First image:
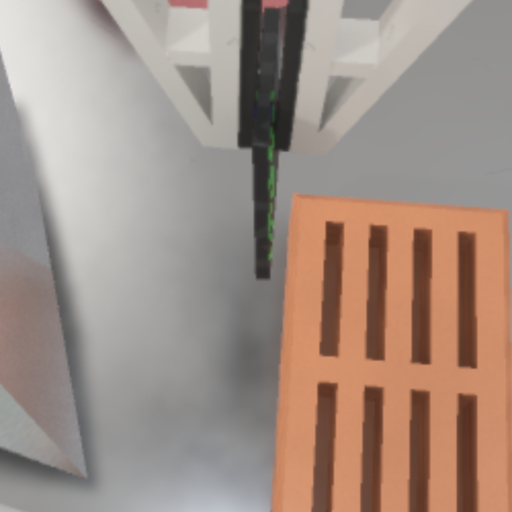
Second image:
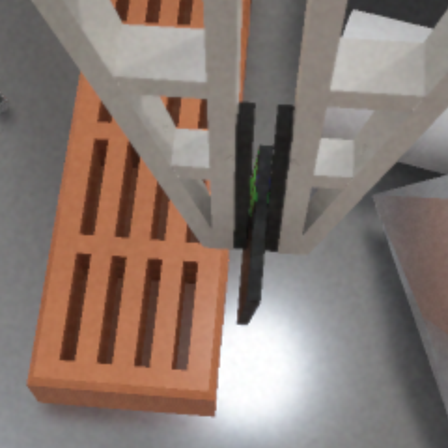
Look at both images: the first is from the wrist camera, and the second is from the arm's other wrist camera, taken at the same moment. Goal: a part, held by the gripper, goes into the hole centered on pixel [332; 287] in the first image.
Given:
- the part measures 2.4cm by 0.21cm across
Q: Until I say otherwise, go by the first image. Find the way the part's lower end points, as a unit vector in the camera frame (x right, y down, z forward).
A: [0.05, 0.59, 0.80]

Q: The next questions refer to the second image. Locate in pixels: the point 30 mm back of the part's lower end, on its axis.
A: [259, 225]

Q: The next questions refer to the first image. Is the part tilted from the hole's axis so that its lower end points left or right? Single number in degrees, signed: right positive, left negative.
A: 5

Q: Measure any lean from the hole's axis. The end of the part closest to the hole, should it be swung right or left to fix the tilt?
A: It should be swung left.

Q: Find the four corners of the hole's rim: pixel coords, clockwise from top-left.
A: [326, 221], [344, 222], [338, 357], [319, 355]

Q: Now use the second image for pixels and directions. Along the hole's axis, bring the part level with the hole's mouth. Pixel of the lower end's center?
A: [243, 322]

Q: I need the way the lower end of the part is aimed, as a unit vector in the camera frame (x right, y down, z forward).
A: [-0.01, 0.16, 0.99]

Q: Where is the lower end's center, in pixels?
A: [247, 260]

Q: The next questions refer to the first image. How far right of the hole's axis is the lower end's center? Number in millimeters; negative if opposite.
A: -12.8

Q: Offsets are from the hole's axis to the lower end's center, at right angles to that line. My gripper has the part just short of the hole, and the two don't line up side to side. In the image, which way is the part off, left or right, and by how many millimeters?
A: Left, 12.8 mm

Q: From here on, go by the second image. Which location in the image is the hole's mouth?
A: [185, 314]

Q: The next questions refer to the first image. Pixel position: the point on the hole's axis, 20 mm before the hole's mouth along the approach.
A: [343, 252]

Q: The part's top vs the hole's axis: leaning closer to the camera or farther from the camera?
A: Farther

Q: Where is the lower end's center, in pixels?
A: [267, 213]

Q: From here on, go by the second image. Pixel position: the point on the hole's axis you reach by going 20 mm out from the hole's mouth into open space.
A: [181, 278]

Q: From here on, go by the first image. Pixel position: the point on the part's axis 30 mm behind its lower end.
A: [266, 82]

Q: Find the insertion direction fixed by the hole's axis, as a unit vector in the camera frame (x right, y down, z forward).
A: [0.02, 0.38, 0.93]

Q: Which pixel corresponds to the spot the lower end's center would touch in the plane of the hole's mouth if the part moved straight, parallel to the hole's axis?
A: [261, 276]

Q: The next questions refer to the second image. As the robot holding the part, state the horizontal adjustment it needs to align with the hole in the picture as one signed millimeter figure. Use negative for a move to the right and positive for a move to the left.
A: +12.6 mm

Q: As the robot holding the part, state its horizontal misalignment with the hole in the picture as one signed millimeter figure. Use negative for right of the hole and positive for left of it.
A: -12.6 mm

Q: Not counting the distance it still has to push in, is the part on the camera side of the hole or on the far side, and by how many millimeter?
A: On the camera side, 2.3 mm.

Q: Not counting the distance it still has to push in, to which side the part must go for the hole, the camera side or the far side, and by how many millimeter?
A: To the far side, 2.3 mm.
